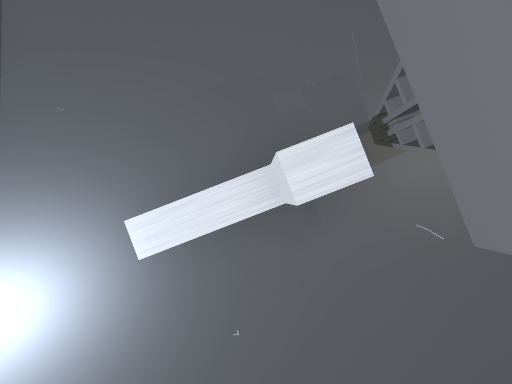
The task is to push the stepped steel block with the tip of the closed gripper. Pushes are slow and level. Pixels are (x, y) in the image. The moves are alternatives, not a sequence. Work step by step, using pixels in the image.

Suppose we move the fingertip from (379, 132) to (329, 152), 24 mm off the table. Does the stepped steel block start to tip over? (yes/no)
Center of mass: (273, 185)
The push is 24 mm up, and the edge of the base is 100 mm past the center of mass.
Tipping takes table friction over about 4.2, and most tables have less.
Answer: no

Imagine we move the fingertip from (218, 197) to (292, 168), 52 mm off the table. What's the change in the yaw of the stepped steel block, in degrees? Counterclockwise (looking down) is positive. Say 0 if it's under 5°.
Center of mass: (273, 185)
Looking along the push, its line passes 4 mm left of the center of mass.
That leaves almost no lever to turn it.
Answer: 0

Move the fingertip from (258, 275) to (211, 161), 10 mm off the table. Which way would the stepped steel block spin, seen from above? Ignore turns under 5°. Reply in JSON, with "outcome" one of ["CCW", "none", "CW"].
Center of mass: (273, 185)
Looking along the push, its line passes 31 mm left of the center of mass.
Pushing on the left turns it clockwise.
Answer: {"outcome": "CW"}
